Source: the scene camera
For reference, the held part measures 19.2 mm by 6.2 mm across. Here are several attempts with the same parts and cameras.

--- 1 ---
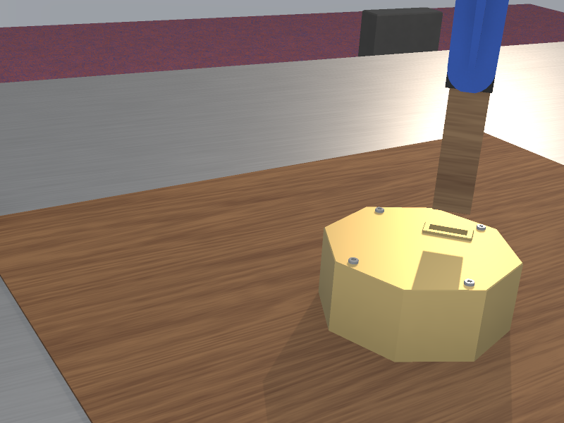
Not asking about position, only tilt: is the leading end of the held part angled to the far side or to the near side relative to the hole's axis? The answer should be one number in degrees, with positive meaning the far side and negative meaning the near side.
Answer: 0
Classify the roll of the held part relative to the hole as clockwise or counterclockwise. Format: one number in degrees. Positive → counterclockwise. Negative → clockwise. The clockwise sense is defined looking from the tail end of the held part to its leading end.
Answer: 3
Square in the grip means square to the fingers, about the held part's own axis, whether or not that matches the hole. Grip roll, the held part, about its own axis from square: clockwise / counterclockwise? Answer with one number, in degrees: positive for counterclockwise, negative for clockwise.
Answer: 1
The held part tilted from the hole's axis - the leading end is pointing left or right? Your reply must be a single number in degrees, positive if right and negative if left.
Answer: 0
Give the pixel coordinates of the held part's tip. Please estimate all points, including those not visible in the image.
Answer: [451, 209]
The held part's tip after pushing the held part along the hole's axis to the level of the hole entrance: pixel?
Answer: [448, 229]

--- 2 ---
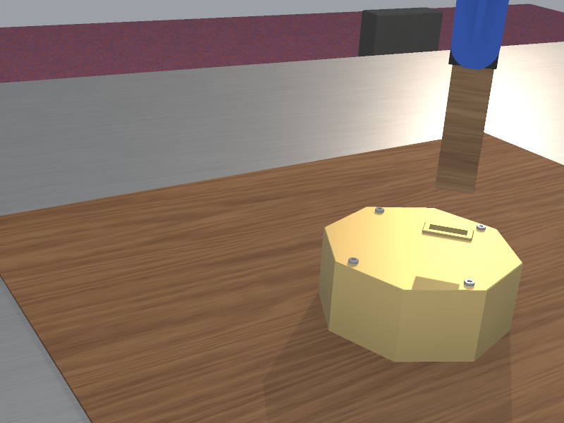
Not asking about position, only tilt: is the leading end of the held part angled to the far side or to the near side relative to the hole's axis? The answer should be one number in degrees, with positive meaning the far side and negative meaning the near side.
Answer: 0
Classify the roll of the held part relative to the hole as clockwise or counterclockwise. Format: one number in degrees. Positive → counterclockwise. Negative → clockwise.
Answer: 0
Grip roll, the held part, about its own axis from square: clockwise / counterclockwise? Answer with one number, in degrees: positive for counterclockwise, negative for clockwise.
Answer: -4
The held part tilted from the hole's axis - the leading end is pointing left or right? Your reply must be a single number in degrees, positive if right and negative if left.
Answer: 0
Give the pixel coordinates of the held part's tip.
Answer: [454, 188]
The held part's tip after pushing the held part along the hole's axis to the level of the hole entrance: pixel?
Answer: [448, 229]

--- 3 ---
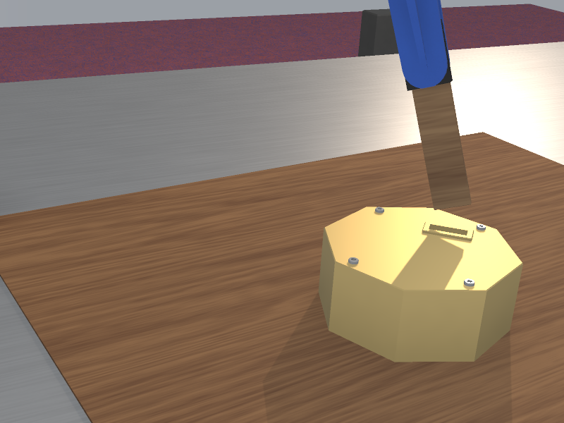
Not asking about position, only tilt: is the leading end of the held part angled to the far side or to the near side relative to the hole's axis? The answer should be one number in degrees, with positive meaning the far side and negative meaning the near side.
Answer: -10
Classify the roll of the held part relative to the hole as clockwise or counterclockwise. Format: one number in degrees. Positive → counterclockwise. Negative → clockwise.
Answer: 3
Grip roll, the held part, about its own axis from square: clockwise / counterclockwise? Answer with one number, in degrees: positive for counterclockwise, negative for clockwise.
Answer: 2
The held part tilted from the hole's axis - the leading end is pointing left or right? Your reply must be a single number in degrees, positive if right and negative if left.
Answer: 18
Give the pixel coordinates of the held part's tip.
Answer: [452, 206]
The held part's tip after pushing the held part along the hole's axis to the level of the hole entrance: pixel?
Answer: [450, 222]

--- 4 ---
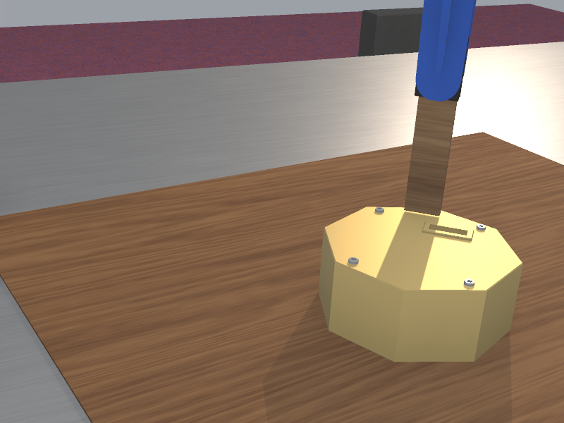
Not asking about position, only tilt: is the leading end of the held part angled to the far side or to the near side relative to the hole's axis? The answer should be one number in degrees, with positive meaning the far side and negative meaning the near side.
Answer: -1
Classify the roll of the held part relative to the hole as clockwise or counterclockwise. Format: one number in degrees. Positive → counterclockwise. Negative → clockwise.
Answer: 0
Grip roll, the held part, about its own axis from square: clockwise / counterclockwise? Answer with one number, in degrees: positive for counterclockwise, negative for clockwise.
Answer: 0
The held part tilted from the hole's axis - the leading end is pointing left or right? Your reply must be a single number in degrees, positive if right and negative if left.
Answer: 0
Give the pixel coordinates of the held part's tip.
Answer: [422, 211]
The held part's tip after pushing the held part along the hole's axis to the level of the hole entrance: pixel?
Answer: [422, 211]

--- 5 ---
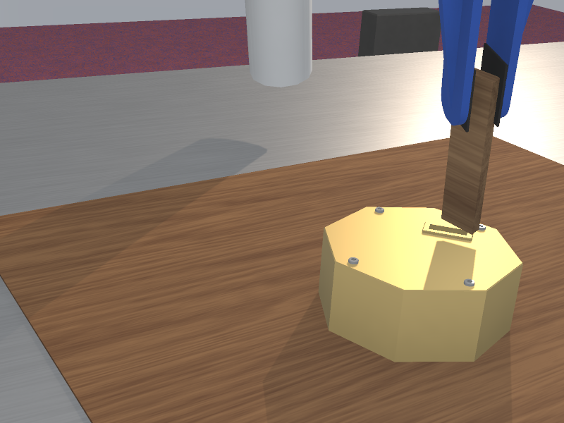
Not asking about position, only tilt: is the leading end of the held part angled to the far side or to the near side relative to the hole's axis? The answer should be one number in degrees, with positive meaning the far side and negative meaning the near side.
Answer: 15
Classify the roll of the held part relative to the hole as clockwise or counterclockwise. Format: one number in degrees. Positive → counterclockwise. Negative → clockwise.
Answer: -28
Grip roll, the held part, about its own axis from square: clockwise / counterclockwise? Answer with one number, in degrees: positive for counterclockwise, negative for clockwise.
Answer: 30
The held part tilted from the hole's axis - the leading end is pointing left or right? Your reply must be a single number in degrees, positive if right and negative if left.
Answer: 2
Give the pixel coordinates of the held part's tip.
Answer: [459, 224]
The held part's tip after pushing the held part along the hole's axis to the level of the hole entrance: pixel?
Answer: [458, 231]

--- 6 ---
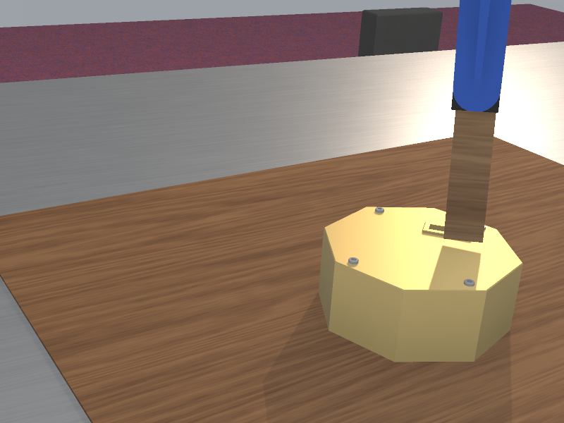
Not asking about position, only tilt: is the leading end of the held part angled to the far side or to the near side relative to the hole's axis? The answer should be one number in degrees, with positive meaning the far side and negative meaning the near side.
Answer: -15
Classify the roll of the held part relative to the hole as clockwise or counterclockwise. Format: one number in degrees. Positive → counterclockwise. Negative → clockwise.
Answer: 3
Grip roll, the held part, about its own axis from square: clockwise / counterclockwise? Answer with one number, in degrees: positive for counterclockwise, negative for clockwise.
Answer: 0
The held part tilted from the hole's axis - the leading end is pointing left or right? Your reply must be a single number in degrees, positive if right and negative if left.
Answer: 3
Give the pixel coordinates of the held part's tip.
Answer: [463, 239]
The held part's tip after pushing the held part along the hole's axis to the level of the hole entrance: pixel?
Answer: [462, 243]

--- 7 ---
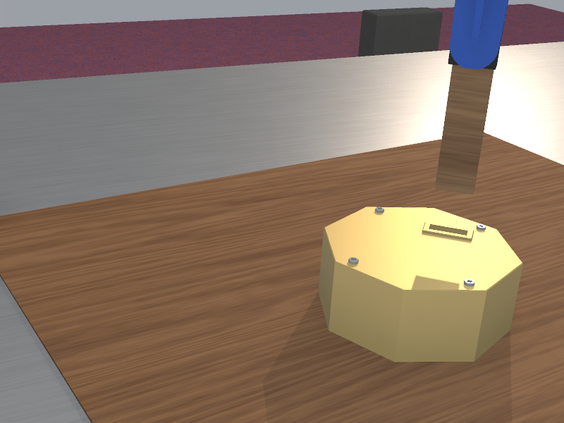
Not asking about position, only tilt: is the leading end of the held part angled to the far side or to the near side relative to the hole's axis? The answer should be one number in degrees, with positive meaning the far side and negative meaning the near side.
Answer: 0
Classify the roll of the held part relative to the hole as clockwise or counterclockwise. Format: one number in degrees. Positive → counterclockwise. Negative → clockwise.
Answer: 0
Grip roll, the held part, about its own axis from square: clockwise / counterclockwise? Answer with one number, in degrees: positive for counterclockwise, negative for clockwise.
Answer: 0
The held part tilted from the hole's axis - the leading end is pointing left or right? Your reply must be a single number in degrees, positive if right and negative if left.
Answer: 0
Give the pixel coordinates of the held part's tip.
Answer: [454, 189]
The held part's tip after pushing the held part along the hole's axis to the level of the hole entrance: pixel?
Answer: [448, 229]

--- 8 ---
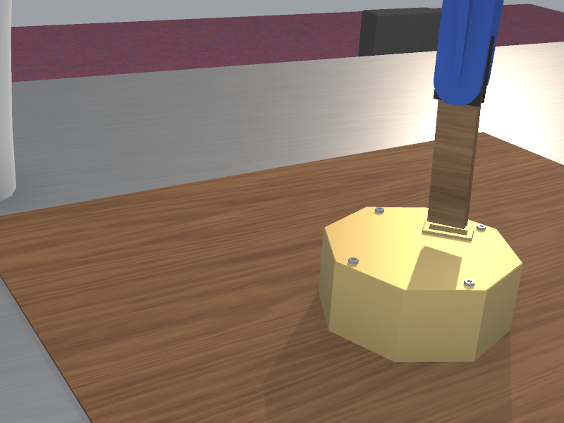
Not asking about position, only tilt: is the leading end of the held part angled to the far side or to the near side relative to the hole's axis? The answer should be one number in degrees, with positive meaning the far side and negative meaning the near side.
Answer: 0
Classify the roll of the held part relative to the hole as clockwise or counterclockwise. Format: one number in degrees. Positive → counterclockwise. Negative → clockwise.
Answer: -11
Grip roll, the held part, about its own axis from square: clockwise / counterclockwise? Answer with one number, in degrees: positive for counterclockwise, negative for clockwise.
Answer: -1
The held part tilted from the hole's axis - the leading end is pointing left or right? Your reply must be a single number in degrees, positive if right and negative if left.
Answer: 3
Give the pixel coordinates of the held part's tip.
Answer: [447, 223]
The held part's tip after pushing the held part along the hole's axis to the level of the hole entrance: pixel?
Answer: [445, 235]
